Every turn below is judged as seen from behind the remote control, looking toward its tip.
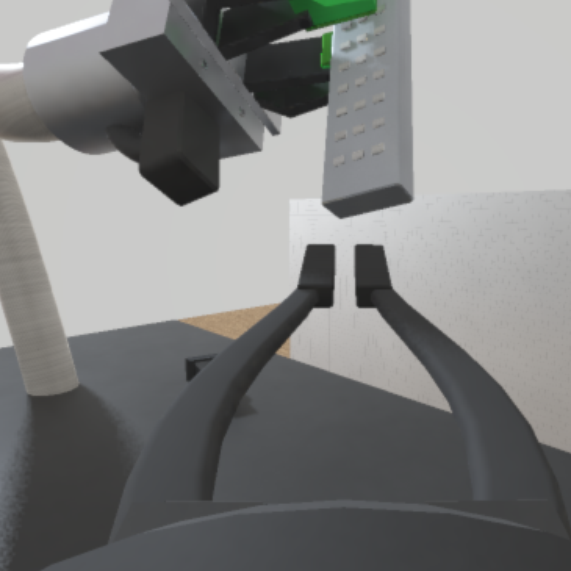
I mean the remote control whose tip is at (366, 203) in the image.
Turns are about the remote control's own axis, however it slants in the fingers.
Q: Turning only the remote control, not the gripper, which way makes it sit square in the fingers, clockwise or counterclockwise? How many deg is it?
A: Counterclockwise, 12.4°
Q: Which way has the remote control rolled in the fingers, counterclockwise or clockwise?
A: Clockwise
